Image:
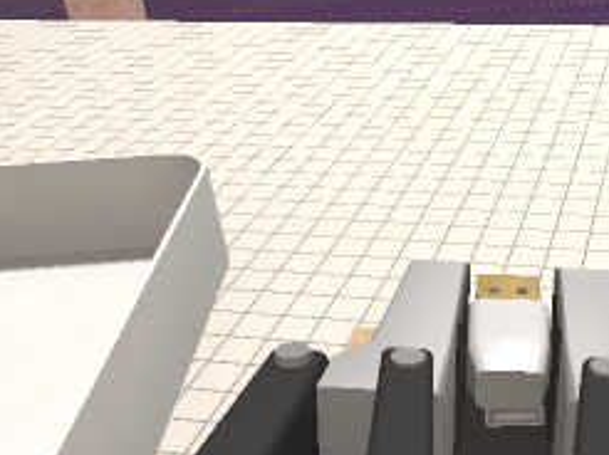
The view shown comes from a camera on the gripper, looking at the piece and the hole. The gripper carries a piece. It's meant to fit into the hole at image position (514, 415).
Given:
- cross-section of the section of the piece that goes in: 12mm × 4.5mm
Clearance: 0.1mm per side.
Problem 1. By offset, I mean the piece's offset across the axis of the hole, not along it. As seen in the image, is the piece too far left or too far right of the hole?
Too far left
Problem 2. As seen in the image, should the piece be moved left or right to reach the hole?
Right
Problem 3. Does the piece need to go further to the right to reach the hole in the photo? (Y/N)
Y
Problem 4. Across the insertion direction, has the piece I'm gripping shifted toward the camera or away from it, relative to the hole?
It has shifted toward the camera.
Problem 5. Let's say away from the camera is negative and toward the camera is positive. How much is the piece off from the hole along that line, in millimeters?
+42 mm
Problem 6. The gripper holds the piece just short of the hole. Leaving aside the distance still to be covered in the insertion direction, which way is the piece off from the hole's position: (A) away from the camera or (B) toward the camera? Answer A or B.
B
